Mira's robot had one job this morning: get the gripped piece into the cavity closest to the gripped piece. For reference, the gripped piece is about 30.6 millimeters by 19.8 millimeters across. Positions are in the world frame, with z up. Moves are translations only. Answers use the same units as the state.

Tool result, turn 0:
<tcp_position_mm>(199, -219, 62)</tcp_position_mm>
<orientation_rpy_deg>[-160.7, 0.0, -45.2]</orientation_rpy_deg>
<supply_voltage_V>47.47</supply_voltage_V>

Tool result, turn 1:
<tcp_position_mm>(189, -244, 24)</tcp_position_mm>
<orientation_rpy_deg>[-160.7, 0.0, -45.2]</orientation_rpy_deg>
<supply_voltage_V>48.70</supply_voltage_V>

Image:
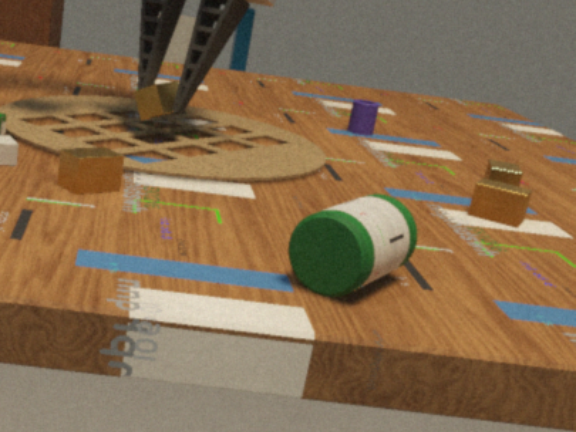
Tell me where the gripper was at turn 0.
(199, -219, 62)

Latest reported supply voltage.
48.70 V
